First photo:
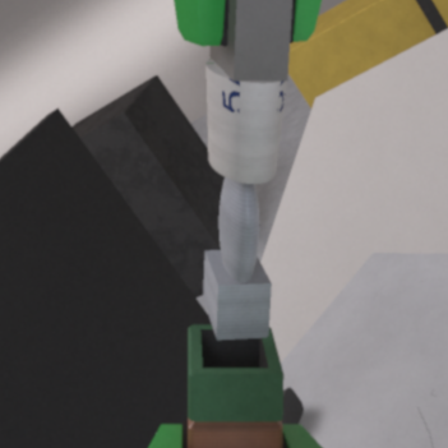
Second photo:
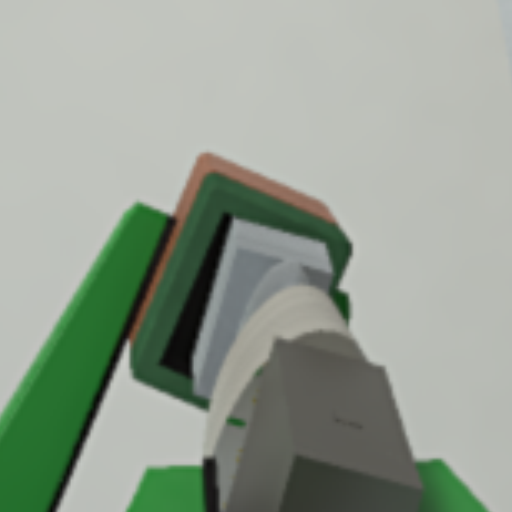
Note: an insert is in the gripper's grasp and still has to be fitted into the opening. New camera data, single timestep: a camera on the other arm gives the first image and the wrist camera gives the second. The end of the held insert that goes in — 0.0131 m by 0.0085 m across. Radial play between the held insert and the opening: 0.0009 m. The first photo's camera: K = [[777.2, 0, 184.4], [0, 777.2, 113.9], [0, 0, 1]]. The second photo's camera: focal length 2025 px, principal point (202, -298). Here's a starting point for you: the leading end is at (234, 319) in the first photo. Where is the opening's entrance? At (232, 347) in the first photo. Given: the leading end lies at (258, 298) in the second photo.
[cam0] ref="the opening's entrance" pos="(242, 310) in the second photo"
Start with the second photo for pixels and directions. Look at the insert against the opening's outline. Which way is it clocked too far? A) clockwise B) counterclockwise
B
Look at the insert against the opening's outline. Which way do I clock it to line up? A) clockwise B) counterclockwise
A
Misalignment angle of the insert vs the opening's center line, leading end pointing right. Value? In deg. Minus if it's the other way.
1
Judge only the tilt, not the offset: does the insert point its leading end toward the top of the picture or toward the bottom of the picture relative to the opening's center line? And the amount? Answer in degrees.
6° up
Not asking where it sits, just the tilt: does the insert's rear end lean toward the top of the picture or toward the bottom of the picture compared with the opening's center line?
down
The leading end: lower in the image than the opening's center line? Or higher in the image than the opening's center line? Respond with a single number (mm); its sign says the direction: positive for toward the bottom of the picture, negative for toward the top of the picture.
-1.8
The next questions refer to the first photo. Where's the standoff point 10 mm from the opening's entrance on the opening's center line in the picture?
(233, 289)
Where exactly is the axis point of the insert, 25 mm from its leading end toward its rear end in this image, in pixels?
(240, 177)
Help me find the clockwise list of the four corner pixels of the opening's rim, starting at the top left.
(200, 328), (259, 328), (268, 368), (202, 368)
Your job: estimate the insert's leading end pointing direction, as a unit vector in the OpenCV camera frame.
[-0.02, 0.97, 0.24]
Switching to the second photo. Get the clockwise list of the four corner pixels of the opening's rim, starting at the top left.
(223, 211), (326, 256), (261, 410), (158, 364)
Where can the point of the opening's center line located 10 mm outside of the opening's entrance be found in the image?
(249, 334)
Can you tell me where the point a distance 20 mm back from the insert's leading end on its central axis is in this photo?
(270, 377)
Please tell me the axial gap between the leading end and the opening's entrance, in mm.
4.0
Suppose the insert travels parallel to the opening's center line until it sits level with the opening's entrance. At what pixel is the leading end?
(255, 290)
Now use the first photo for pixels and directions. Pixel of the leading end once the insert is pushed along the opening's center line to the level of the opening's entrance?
(234, 341)
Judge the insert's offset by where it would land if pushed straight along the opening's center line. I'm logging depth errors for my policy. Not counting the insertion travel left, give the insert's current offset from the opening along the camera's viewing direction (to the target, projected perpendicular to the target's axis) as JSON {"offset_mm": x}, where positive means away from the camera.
{"offset_mm": 2.2}
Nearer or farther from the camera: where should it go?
nearer
